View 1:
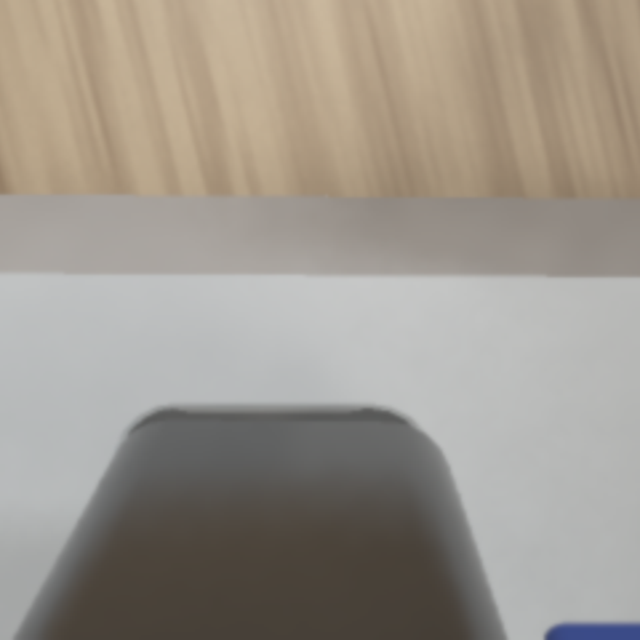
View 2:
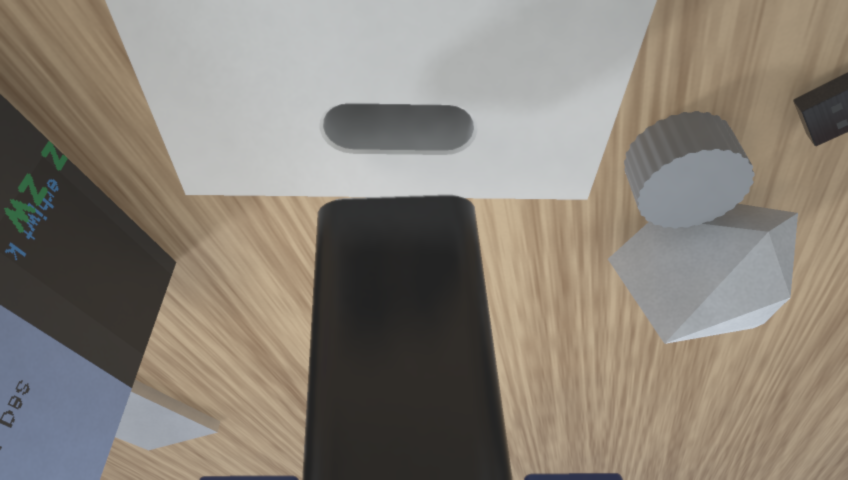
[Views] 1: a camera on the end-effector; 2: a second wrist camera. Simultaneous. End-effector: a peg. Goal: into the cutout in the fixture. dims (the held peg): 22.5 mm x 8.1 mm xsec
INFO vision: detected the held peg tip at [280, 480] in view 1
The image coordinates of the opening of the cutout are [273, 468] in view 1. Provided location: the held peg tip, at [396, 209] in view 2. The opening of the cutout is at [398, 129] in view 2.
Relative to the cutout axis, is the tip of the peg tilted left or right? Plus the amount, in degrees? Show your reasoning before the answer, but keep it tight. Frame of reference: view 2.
Tip at [396, 209]
30 mm back along its center line: [405, 420]
If it were straight, that would be at [390, 409]
The difference has a component of 15.7 px right
At about 9.0 px/mm, that's 15.7 / 9.0 = 1.7 mm
Its tail end leans asin(1.7 / 30) = 3° that way, so its tip points left
=> 3° left
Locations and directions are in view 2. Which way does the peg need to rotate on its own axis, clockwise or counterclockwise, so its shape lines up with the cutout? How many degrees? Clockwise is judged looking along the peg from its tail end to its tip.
1° clockwise
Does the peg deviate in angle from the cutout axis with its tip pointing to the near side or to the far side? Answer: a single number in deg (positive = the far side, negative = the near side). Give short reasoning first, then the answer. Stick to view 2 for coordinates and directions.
Tip at [396, 209]
30 mm back along its center line: [405, 420]
If it were straight, that would be at [390, 409]
The difference has a component of 12.3 px to the far side
At about 3.74 px/mm, that's 12.3 / 3.74 = 3.3 mm
Its tail end leans asin(3.3 / 30) = 6° that way, so its tip points to the near side
=> -6
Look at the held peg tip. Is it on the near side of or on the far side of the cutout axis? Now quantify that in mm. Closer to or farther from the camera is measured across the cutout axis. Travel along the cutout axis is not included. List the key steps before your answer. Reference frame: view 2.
View 2: tip at [396, 209], cutout at [398, 129]
View 1: tip at [280, 480], cutout at [273, 468]
Let g be the gap along the axis, d the offset away from view 2's camera, and s the offset to the right in view 2
s ≈ 0.1 mm
In view 2 it looks 11.3 mm out along the axis: 0.62 g + 0.78 d = 11.3
In view 1 it looks 0.8 mm out along the axis: 0.35 g - 0.93 d - 0.1 s = 0.8
Solving: g = 13.1 mm, d = 4.1 mm
=> 4.1 mm to the far side
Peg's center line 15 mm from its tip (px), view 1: [272, 552]
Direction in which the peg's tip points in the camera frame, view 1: [0.03, 0.05, 1.00]
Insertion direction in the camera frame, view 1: [-0.02, -0.06, 1.00]
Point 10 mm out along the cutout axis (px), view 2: [397, 174]
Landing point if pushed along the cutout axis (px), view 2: [398, 150]
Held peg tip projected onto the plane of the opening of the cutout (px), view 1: [275, 414]
